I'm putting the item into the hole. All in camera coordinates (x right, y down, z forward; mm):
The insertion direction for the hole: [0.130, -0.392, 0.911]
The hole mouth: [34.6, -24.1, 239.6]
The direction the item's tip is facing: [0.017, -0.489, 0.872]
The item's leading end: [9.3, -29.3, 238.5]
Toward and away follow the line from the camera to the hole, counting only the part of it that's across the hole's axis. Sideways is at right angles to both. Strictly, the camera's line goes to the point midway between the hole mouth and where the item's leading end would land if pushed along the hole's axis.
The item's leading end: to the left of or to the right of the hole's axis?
Left
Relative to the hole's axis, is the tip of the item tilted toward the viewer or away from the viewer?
Toward
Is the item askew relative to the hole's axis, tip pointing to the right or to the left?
Left
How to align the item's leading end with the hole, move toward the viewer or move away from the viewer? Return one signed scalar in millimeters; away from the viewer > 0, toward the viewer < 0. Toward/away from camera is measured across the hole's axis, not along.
2.2
